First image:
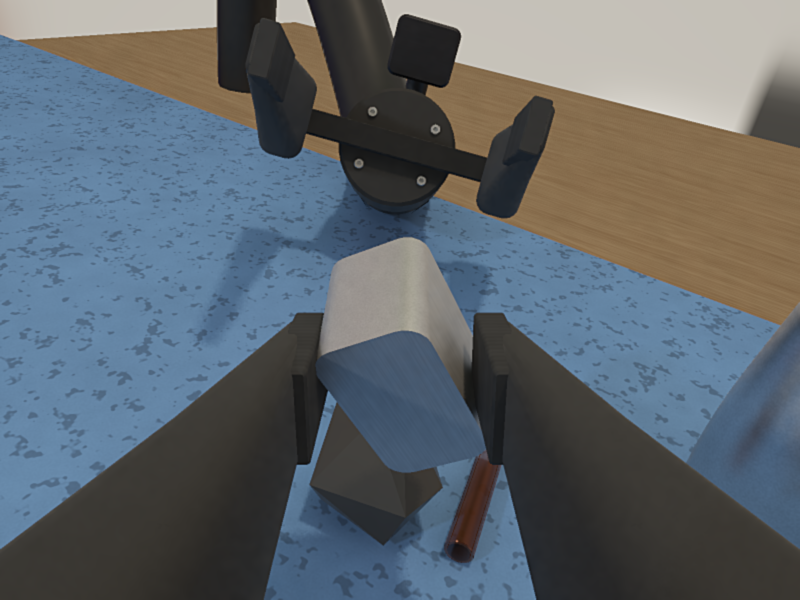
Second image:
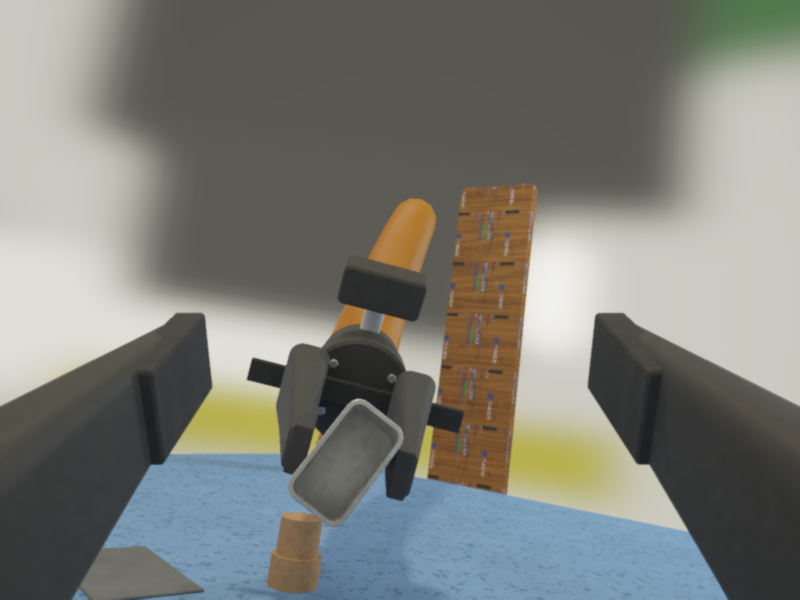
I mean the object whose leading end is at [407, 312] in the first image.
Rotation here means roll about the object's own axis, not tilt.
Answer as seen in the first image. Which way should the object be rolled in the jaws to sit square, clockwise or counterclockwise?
Clockwise
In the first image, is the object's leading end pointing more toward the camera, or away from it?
Away
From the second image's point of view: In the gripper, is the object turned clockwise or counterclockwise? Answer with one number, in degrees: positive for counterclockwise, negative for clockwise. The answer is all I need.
-24
